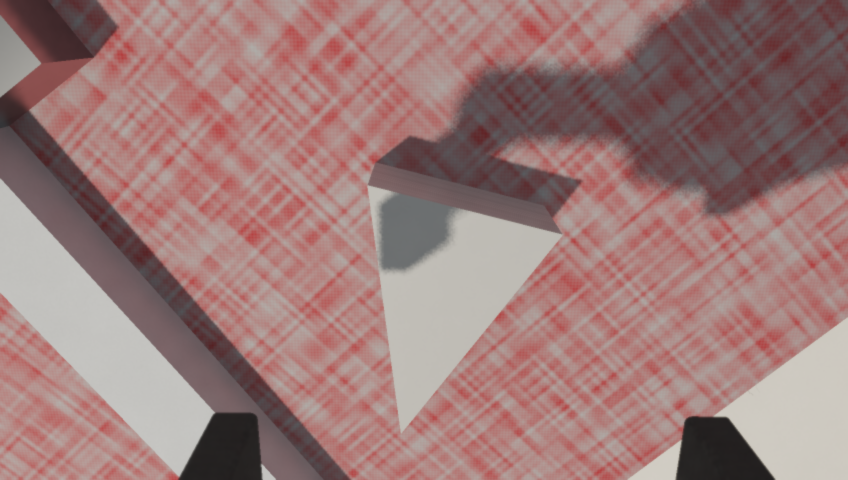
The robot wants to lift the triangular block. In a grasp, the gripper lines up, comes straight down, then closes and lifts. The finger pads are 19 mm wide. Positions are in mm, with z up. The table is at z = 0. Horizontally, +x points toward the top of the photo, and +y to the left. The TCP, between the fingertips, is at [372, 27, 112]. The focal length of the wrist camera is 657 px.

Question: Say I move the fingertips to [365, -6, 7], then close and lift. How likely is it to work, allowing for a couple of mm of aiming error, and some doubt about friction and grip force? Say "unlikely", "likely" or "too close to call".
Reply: unlikely

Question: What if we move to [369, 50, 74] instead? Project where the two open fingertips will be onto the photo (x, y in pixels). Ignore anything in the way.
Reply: [207, 371] and [533, 373]

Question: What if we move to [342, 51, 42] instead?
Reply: [245, 396] and [510, 398]
